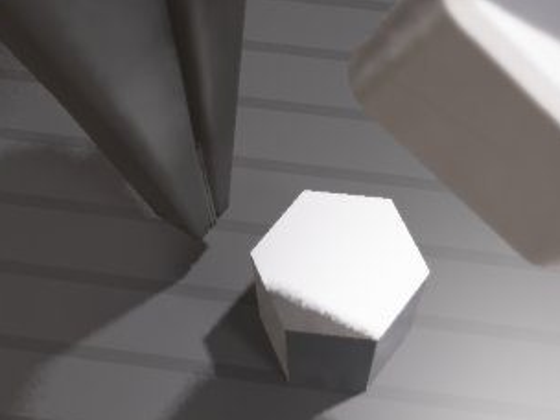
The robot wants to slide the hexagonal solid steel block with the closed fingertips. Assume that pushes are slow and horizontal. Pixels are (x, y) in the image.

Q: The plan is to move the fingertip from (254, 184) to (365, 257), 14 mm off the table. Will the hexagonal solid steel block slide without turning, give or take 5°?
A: No
